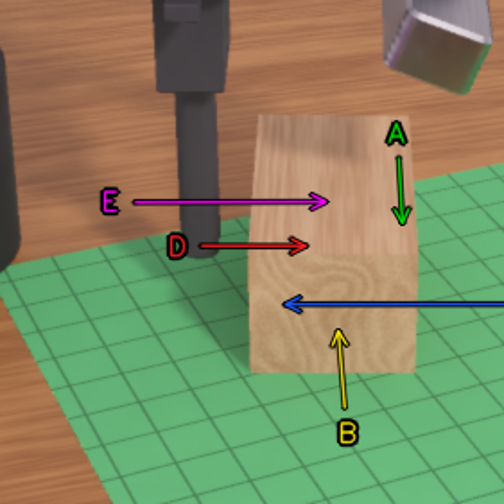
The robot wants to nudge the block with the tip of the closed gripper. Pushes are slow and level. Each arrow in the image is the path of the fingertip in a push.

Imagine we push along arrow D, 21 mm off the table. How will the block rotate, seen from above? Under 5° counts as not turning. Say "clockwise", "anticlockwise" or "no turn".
no turn
